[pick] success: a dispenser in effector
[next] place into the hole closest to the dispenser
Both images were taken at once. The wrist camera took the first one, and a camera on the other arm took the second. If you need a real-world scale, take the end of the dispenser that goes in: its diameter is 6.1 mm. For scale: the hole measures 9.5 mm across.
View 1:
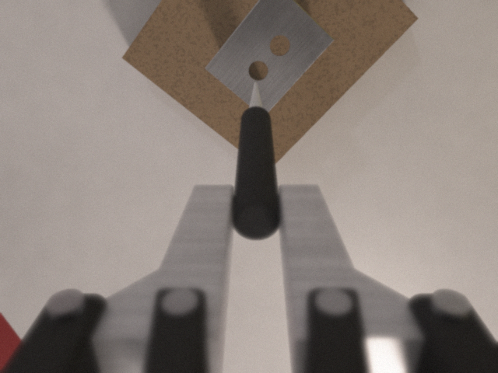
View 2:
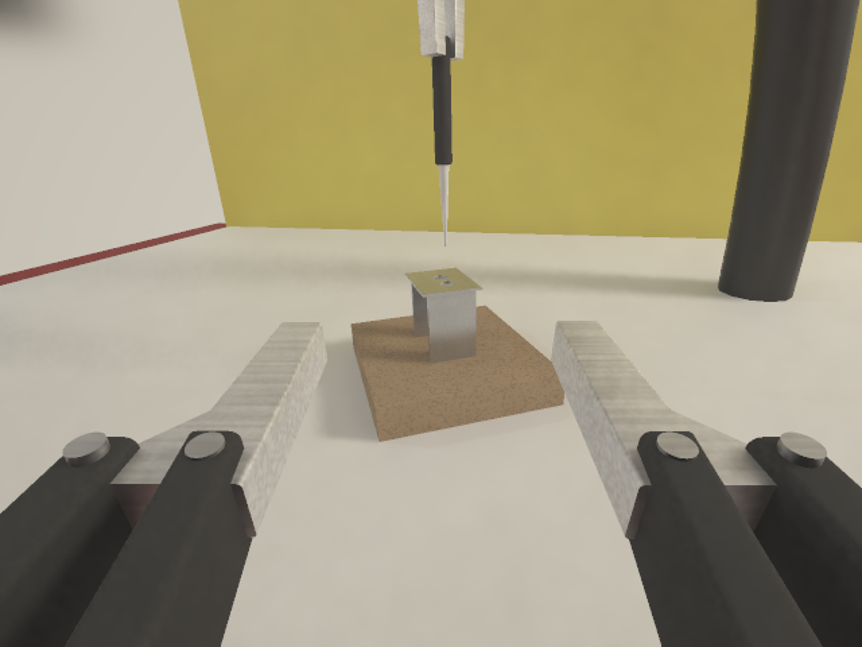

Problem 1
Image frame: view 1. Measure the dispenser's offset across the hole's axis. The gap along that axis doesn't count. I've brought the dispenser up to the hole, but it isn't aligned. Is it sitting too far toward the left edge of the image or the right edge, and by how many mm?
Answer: The left edge, 1.3 mm
